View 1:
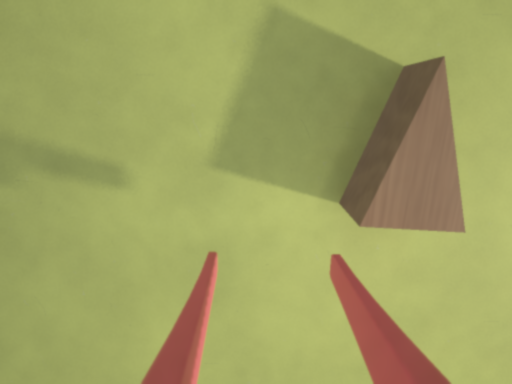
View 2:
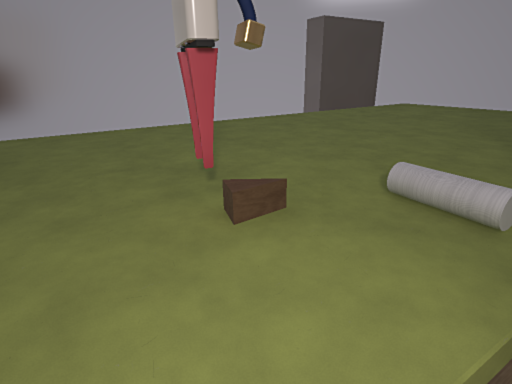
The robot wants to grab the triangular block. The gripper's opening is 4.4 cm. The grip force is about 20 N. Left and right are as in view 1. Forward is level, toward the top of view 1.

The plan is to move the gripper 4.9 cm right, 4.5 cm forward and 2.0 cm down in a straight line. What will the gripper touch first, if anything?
The triangular block
